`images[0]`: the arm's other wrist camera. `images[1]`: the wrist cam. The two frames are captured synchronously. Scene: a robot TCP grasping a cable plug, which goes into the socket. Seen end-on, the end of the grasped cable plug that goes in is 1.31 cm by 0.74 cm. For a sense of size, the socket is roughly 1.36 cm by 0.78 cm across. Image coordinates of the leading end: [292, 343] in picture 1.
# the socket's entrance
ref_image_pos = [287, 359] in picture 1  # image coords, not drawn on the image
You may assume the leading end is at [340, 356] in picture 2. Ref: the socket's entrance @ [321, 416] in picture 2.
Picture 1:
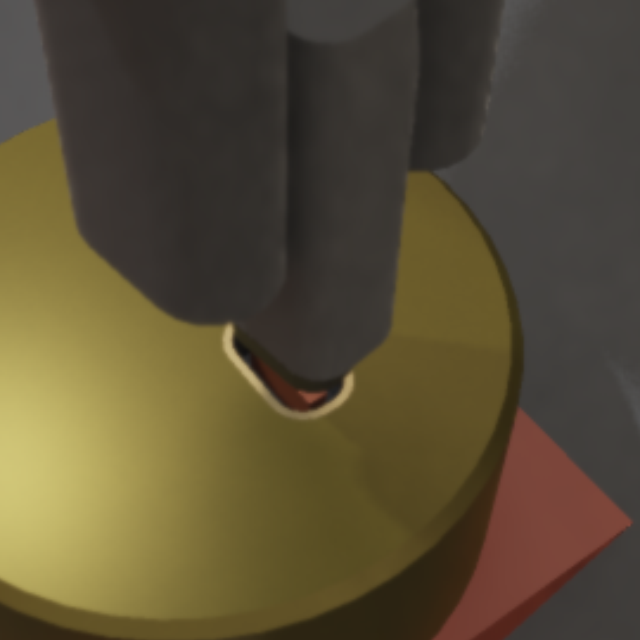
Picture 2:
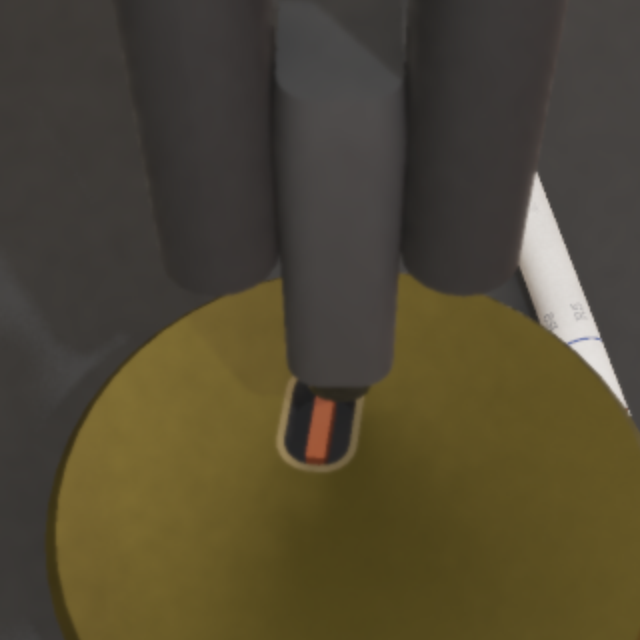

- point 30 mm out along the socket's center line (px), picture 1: [288, 158]
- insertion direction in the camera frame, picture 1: [0.00, 0.59, 0.81]
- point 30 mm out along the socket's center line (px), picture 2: [317, 249]
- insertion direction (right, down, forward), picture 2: [0.00, 0.59, 0.81]
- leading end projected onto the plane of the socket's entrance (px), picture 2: [340, 395]
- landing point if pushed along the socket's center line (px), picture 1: [291, 389]
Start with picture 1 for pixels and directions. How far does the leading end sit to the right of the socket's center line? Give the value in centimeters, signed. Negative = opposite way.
0.05
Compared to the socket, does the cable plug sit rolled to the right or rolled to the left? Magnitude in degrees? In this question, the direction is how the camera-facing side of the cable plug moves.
7 degrees right
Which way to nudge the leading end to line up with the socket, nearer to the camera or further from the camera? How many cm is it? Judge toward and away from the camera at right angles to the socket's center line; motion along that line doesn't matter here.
0.38 cm further
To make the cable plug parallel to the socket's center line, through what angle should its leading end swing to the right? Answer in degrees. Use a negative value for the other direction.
0
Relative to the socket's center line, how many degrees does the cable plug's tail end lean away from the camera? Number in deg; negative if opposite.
0
